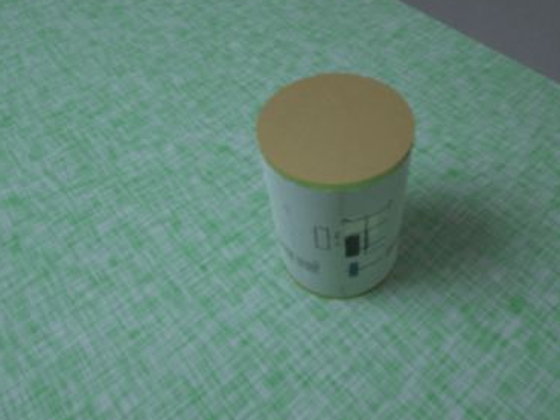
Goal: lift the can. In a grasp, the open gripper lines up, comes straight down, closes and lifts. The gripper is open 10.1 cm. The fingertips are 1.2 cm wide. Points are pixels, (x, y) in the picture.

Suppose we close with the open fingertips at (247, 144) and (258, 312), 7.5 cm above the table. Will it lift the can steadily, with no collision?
No
